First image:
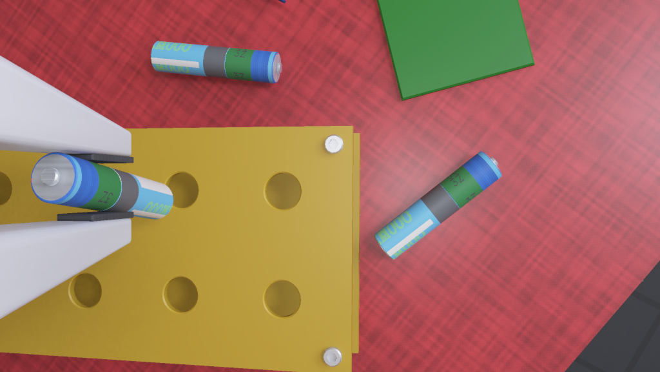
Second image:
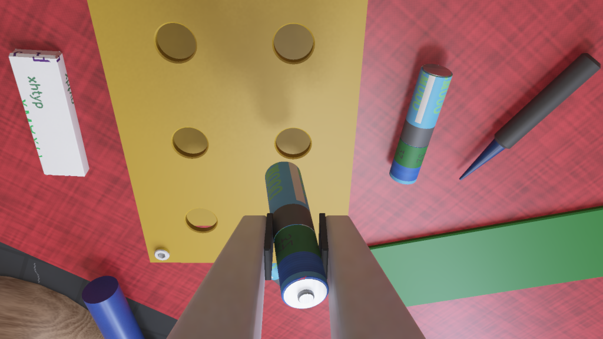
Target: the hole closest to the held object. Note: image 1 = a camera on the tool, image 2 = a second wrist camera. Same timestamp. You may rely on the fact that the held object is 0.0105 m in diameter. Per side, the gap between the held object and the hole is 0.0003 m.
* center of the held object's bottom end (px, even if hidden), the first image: (156, 201)
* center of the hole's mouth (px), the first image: (180, 190)
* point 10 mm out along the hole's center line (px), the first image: (166, 190)
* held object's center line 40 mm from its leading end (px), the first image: (65, 180)
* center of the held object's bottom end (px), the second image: (282, 175)
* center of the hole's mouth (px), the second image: (293, 143)
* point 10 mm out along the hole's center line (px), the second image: (292, 161)
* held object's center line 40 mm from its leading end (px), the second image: (302, 280)
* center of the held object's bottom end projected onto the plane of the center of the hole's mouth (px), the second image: (283, 144)
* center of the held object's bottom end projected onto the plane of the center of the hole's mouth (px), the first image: (181, 199)
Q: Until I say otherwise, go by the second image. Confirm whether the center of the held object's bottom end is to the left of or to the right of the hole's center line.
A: left
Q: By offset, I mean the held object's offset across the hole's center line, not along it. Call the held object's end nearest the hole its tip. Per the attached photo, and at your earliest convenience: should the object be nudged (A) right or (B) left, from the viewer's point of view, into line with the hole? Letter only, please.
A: A
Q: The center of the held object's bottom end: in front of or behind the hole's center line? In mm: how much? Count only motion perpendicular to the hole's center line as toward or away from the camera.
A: behind, 0.5 mm
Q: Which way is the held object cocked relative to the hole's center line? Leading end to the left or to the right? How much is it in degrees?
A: left, 8°
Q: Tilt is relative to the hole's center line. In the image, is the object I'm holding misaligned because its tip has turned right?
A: No
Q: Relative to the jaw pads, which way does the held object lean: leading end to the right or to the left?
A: left
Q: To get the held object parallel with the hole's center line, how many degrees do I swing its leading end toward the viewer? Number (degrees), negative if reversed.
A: 0
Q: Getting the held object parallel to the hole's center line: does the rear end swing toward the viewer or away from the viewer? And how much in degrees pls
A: 0°
